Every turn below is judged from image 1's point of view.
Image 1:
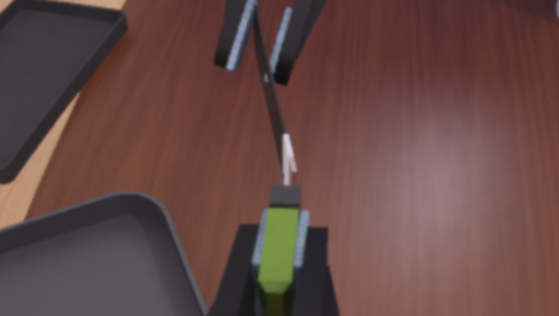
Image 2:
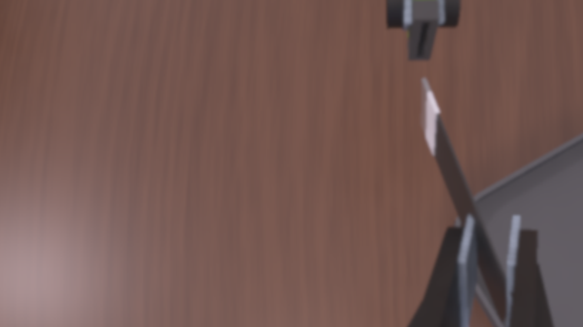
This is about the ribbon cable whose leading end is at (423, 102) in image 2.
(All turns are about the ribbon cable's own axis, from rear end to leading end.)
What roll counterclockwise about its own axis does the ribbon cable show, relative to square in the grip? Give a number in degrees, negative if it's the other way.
+10
